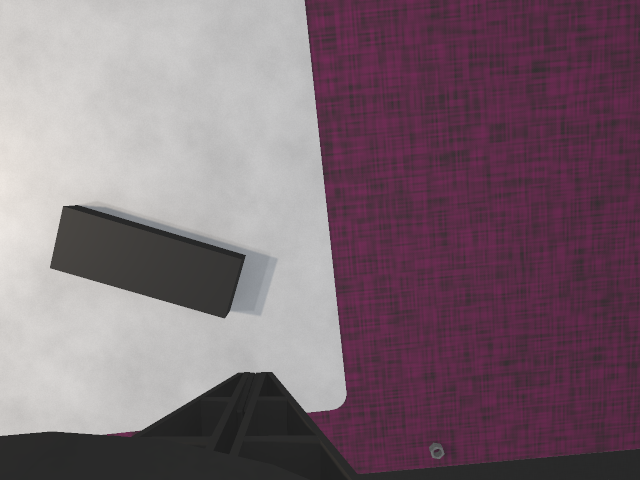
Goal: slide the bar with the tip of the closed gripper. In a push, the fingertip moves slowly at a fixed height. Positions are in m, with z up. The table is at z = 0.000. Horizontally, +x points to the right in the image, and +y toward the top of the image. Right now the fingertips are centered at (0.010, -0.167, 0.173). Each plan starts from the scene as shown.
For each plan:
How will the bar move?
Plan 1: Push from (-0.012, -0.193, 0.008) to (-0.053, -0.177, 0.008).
It slides along with almost no turn.
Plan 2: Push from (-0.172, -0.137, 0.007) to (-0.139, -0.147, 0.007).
It slides along with almost no turn.
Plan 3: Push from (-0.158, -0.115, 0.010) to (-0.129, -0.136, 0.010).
It slides along with almost no turn.
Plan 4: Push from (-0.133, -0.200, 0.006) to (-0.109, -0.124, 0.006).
It slides, and turns clockwise by about 45° (seen from above).
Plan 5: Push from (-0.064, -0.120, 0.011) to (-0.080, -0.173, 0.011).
It slides, and turns clockwise by about 25° (seen from above).
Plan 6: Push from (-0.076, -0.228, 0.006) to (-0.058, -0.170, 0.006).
It slides, and turns counterclockwise by about 25° (seen from above).
